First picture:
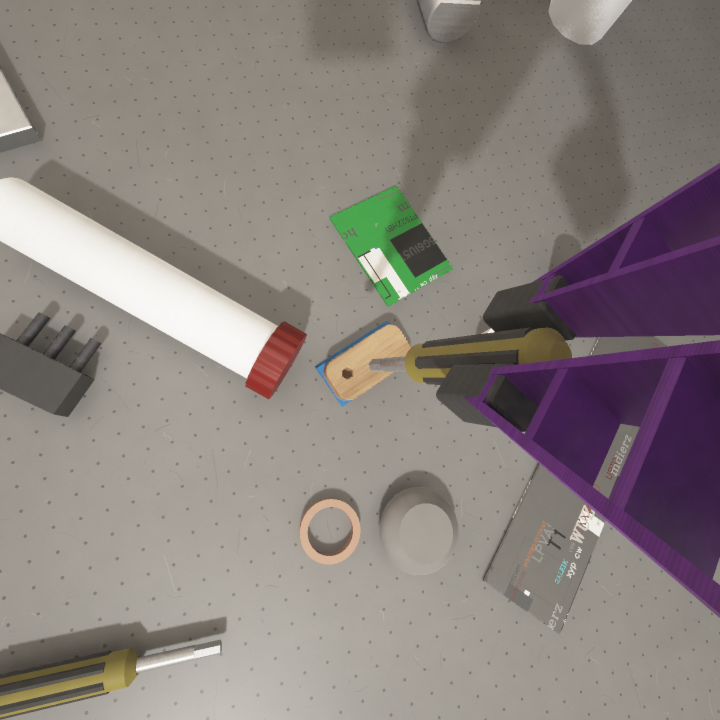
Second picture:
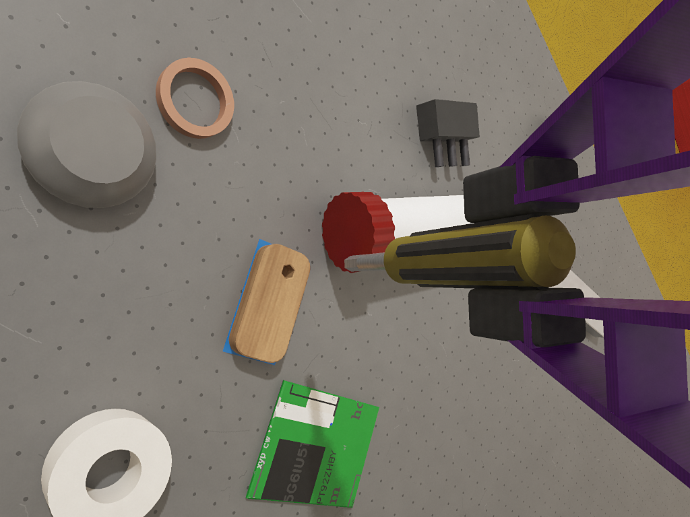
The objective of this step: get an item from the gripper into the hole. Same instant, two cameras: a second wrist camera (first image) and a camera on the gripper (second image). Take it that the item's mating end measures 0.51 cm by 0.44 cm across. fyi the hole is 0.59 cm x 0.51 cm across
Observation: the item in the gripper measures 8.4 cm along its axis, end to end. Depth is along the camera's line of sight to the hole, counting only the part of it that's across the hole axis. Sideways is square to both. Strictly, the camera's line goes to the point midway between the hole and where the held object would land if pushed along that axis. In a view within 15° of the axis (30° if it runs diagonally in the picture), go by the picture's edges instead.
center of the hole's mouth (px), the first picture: [347, 373]
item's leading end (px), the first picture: [374, 365]
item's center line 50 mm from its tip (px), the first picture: [454, 361]
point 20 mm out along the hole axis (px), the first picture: [358, 368]
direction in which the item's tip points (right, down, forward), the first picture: [-0.41, 0.03, 0.91]
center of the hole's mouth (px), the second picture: [288, 271]
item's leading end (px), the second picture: [350, 263]
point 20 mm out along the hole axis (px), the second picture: [313, 270]
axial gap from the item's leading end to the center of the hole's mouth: 44 mm
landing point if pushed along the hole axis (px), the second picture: [288, 267]
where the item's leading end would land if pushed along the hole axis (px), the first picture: [345, 376]
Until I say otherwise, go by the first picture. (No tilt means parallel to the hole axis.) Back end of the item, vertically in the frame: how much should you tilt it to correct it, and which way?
8°, up
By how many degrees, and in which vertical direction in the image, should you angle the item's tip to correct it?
8° down
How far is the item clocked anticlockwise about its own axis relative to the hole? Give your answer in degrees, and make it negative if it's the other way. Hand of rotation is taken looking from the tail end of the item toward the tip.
+21
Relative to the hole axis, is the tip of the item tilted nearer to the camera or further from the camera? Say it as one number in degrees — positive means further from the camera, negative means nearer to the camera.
-5
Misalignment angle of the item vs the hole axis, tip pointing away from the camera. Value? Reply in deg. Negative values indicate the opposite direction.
-5
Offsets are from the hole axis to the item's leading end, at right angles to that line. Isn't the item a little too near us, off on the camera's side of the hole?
Yes
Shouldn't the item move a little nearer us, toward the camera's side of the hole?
No
